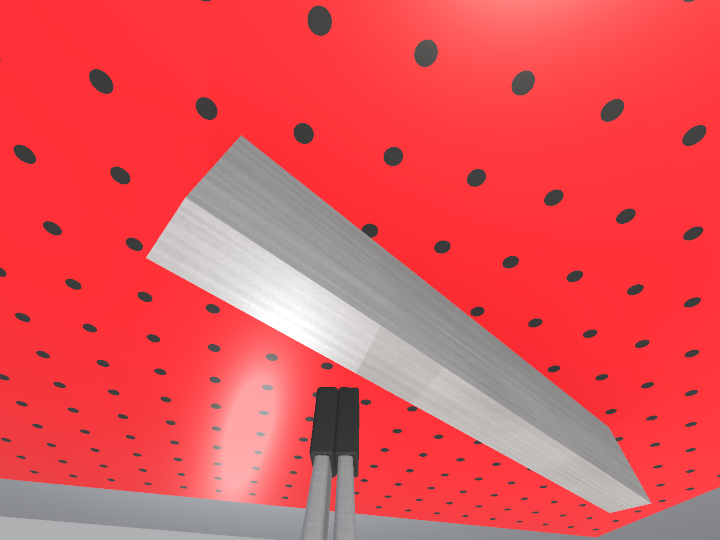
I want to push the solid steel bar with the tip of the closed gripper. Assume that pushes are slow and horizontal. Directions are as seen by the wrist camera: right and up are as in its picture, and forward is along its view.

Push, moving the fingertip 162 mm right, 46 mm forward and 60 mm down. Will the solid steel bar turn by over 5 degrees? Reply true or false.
false

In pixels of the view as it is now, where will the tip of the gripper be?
(660, 484)
